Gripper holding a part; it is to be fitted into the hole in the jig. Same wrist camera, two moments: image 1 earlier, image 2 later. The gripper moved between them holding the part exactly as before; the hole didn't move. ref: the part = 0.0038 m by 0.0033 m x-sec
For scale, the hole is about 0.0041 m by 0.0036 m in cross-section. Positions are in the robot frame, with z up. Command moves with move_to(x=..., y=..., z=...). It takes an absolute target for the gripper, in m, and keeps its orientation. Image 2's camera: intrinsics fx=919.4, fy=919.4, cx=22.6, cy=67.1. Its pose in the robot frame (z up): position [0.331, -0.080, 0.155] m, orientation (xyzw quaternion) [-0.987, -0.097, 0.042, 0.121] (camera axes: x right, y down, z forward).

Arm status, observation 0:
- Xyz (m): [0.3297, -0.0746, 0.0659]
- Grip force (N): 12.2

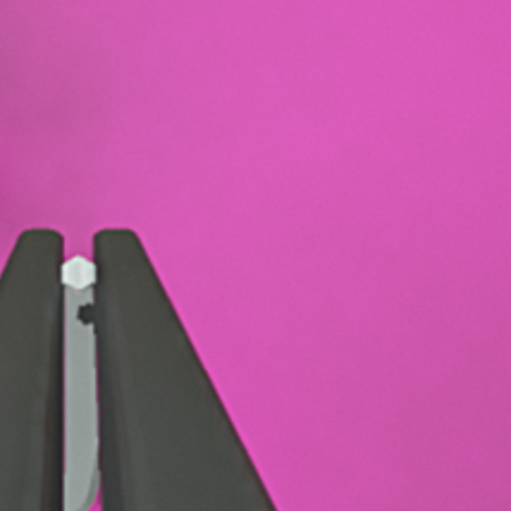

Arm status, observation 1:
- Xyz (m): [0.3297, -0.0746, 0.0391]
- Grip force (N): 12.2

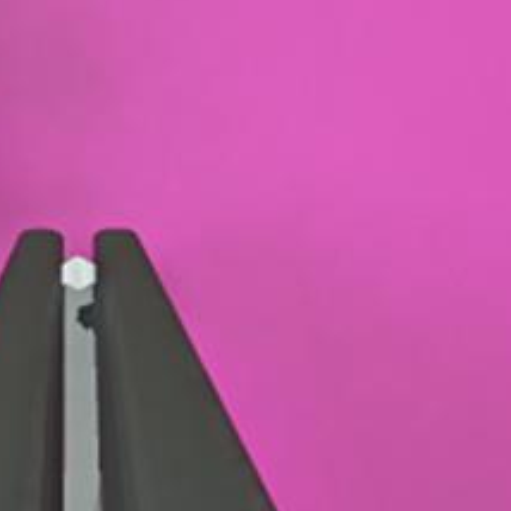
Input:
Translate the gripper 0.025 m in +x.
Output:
move_to(x=0.3547, y=-0.0746, z=0.0391)

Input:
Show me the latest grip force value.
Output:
12.2 N
